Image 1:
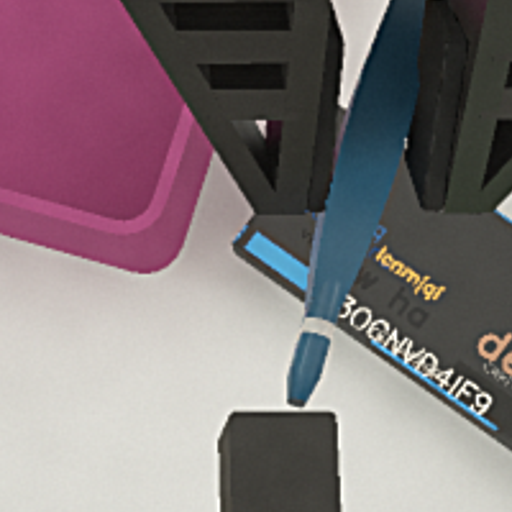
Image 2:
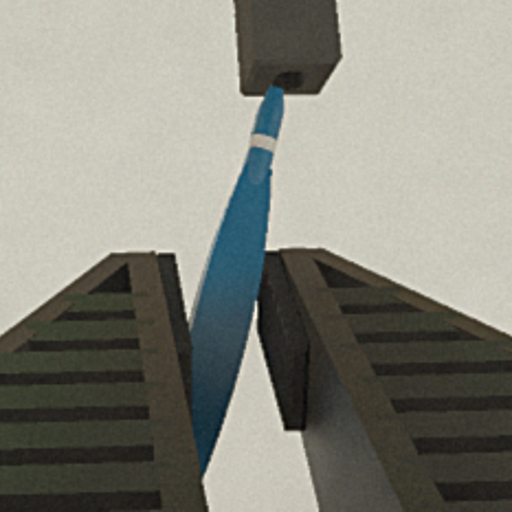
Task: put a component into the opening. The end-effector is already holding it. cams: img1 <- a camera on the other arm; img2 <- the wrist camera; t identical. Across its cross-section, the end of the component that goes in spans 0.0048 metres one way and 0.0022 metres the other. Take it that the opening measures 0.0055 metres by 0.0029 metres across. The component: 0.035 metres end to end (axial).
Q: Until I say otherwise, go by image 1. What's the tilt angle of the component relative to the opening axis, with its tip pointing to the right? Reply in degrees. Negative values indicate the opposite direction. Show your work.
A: Tip at (296, 402)
30 mm back along its center line: (398, 38)
If it were straight, that would be at (280, 22)
The difference has a component of 118.0 px to the right
At about 13.07 px/mm, that's 118.0 / 13.07 = 9.0 mm
Its back end leans asin(9.0 / 30) = 17° that way, so its tip points to the left
Final answer: -17
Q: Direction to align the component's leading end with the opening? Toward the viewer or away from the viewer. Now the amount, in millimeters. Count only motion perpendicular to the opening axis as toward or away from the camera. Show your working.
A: Image 1: tip at (296, 402), opening at (274, 422)
Image 2: tip at (274, 92), opening at (289, 80)
Let g be the gap along the axis, d the offset away from image 1's camera, and s the offset to the right in image 1
s ≈ 1.6 mm
In image 1 it looks 1.4 mm out along the axis: 0.98 g - 0.17 d = 1.4
In image 2 it looks 0.9 mm out along the axis: 0.96 g + 0.28 d - 0.09 s = 0.9
Solving: g = 1.3 mm, d = -0.7 mm
Final answer: Away, 0.7 mm
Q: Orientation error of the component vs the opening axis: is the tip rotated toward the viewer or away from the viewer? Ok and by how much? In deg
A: Toward, 2°
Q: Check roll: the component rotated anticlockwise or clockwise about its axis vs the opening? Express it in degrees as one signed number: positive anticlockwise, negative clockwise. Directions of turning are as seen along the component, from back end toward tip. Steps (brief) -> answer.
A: Across its tip, its midline runs from (287, 400) to (305, 405)
Matched to the opening, that would run from (287, 400) to (305, 405)
So it's rolled about 0°
Final answer: 0
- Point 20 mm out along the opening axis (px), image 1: (264, 163)
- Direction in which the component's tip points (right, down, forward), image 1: [-0.29, 0.93, -0.23]
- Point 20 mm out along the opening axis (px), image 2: (310, 310)
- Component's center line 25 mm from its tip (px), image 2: (205, 377)
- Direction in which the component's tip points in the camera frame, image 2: [0.28, -0.89, 0.36]
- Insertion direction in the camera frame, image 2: [-0.03, -0.93, 0.38]
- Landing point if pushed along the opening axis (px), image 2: (273, 78)
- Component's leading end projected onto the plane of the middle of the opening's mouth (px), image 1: (297, 420)
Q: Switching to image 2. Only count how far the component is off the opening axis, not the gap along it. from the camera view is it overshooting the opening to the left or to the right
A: to the left
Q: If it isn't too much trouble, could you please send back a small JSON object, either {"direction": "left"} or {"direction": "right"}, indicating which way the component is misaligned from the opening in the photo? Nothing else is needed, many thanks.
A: {"direction": "left"}
